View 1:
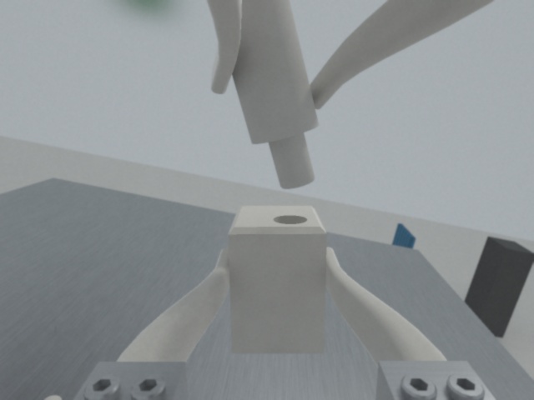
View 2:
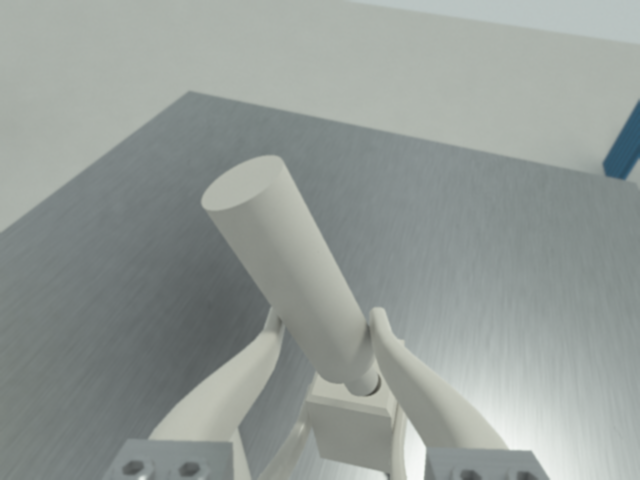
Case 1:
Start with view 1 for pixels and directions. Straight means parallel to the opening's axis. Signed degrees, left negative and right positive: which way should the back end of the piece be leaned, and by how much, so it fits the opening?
+15°

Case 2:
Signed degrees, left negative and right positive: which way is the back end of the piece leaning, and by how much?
-15°

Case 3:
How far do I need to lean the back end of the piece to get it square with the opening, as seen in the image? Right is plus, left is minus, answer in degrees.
15°

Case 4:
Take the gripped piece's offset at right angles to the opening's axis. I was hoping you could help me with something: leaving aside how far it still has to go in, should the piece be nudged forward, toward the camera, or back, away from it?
back

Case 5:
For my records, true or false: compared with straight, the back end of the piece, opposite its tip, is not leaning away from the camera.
True

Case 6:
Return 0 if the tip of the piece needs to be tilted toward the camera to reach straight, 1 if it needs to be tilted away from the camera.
0

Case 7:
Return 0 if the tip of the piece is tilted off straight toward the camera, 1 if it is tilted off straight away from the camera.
1

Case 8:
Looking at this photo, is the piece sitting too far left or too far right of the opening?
It's sitting too far right.

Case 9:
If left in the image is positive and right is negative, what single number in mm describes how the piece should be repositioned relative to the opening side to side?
+2.7 mm
